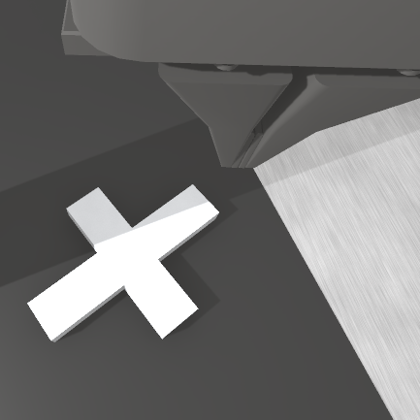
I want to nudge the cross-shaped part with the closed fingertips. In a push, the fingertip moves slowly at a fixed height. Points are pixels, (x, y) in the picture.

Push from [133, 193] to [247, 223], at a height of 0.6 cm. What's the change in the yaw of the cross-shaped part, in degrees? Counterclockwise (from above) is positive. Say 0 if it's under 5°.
-24

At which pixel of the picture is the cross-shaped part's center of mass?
[128, 258]
